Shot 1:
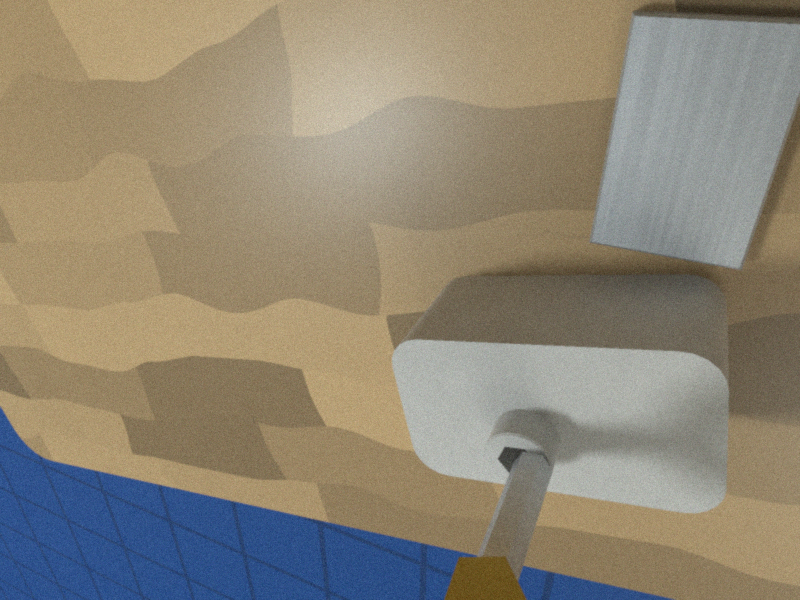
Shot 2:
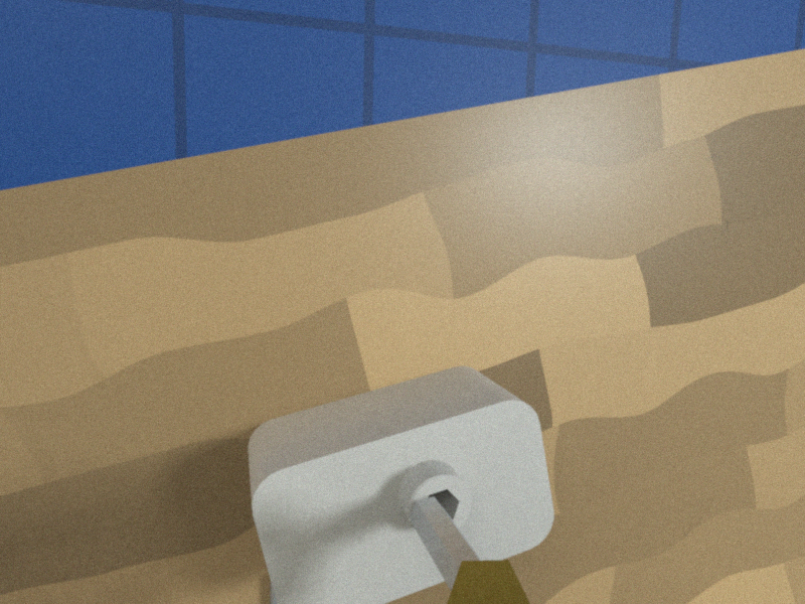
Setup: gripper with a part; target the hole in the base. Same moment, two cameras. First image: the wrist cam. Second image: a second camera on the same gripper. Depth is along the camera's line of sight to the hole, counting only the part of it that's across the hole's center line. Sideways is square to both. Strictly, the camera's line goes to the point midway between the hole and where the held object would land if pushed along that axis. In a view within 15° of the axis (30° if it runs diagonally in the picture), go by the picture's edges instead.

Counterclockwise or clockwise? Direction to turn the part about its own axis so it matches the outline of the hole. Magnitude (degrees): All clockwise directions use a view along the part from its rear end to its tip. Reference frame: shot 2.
counterclockwise, 5°

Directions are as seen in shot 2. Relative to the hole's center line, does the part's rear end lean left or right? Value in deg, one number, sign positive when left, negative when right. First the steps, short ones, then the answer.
Tip at (426,512)
10 mm back along its center line: (442,537)
If it were straight, that would be at (442,537)
The difference has a component of 0.1 px right
At about 5.25 px/mm, that's 0.1 / 5.25 = 0.0 mm
Its rear end leans asin(0.0 / 10) = 0° that way
So: 0

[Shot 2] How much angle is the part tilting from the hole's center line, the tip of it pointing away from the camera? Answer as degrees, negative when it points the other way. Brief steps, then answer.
If it were straight, the part would be seen about 33° from end-on
It's seen about 33° from end-on
Its rear end leans 33 - 33 = 0°
So: 0
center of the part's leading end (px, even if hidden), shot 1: (533,464)
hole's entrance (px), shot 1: (517,461)
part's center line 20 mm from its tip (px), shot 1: (505,543)
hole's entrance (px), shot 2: (441,507)
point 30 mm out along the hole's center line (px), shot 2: (502,594)
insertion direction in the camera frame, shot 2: [-0.27, -0.15, 0.95]
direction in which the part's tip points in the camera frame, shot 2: [-0.27, -0.15, 0.95]
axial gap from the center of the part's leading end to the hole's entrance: 0.2 mm
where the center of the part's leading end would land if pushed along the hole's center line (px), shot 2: (426,512)
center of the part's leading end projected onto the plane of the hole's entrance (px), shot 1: (533,464)

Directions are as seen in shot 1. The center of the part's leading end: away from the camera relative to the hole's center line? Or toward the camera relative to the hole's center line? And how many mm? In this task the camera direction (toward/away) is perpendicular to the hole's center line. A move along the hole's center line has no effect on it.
toward, 1.2 mm
